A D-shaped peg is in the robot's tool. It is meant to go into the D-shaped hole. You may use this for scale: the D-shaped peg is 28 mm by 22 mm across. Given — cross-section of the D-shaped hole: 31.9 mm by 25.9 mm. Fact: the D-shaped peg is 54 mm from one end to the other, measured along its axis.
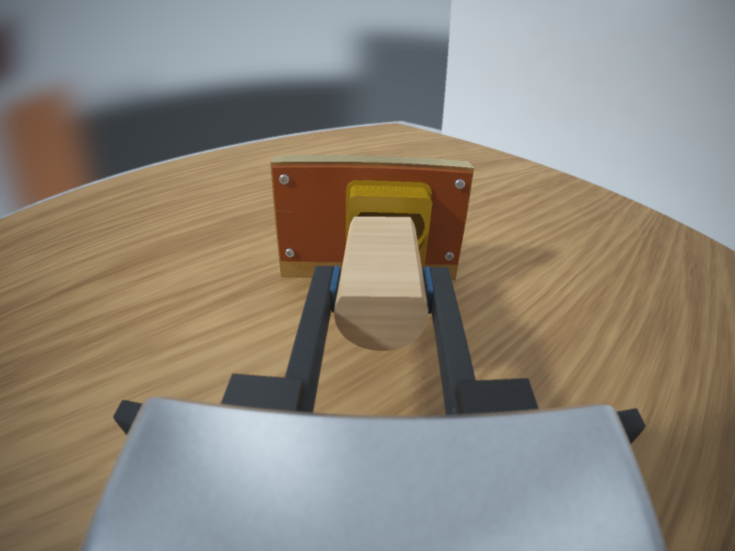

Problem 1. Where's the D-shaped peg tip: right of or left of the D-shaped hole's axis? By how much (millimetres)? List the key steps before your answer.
Tip at (382, 234), D-shaped hole at (389, 233)
Gap along the axis ≈ 3.9 mm
Pushed straight in, it lands at (381, 230)
Its miss has a component of 6.9 px left
Scale that way ≈ 2.33 px/mm
Offset = 6.9 / 2.33 = 3.0 mm
Answer: left, 3.0 mm

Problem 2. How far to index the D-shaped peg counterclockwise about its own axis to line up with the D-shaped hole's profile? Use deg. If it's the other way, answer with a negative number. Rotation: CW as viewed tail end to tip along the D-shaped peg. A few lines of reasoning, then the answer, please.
Across its tip, its midline runs from (349, 234) to (415, 234)
Matched to the D-shaped hole, that would run from (349, 232) to (415, 235)
So it's rolled about 2° counterclockwise
Answer: -2

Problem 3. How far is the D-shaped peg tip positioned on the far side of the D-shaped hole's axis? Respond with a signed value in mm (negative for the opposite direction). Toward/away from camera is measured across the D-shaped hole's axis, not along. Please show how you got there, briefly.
Tip at (382, 234), D-shaped hole at (389, 233)
Gap along the axis ≈ 3.9 mm
Pushed straight in, it lands at (381, 230)
Its miss has a component of 4.6 px toward the camera
Scale that way ≈ 2.08 px/mm
Offset = 4.6 / 2.08 = 2.2 mm
Answer: -2.2

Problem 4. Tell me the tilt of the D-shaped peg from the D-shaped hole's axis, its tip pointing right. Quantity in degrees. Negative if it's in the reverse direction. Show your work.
Tip at (382, 234)
50 mm back along its center line: (381, 310)
If it were straight, that would be at (389, 309)
The difference has a component of 8.3 px left
At about 3.3 px/mm, that's 8.3 / 3.3 = 2.5 mm
Its tail end leans asin(2.5 / 50) = 3° that way, so its tip points right
Answer: 3
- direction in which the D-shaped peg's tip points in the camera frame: [0.04, -0.56, 0.83]
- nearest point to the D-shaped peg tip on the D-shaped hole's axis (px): (389, 238)
